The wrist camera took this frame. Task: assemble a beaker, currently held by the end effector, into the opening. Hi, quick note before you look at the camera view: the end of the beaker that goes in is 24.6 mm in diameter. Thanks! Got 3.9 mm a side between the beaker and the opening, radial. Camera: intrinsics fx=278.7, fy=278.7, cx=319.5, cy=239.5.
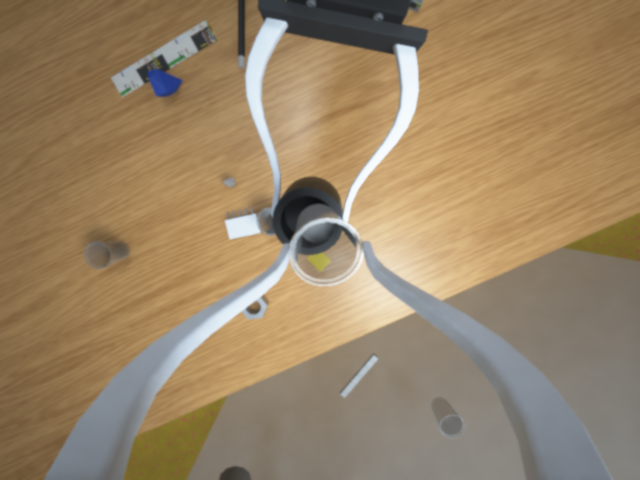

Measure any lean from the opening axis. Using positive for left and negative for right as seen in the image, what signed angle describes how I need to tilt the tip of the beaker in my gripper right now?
-8.1°
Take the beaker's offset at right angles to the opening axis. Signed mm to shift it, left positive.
6.1 mm
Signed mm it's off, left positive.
-6.1 mm
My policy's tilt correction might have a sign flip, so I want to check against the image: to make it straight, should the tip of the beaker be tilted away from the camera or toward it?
The tip should be tilted toward the camera.
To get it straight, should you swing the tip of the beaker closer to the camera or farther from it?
closer
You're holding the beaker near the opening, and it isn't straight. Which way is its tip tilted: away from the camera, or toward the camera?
away
